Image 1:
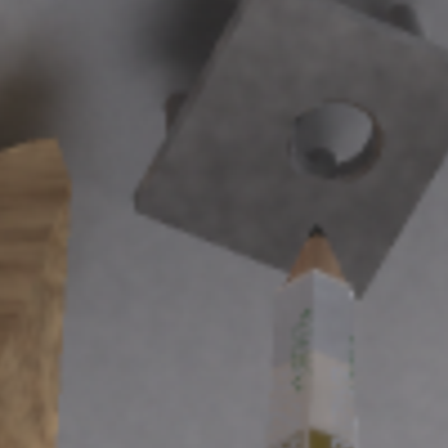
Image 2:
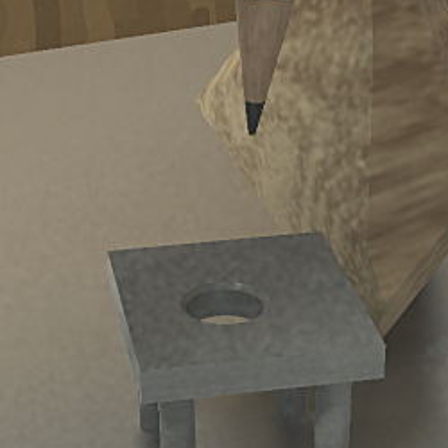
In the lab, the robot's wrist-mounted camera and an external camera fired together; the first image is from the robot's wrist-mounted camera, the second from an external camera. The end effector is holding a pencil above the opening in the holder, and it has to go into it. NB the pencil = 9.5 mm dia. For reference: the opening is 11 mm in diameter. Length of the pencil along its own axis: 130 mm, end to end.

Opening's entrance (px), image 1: (334, 143)
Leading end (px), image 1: (316, 228)
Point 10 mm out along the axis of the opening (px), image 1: (343, 176)
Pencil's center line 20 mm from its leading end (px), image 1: (315, 310)
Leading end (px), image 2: (251, 134)
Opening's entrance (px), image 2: (224, 302)
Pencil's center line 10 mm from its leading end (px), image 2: (258, 59)
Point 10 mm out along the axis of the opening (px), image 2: (224, 238)
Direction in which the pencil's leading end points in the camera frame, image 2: [-0.08, 0.86, 0.51]
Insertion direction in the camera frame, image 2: [0.01, 0.82, 0.57]
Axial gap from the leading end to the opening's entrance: 23.8 mm
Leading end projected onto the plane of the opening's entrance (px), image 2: (251, 292)
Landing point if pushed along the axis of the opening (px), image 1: (297, 145)
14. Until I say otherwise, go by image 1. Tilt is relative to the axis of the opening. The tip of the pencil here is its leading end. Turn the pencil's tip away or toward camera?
toward
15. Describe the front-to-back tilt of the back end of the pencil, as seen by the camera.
Leaning toward the camera
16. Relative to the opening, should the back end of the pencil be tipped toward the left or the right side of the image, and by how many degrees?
Toward the right side, 6 degrees
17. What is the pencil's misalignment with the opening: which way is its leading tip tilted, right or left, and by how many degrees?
Right, 6 degrees
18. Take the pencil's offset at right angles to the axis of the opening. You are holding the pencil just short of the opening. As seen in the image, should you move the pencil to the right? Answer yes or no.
Yes
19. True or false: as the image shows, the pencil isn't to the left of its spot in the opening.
False
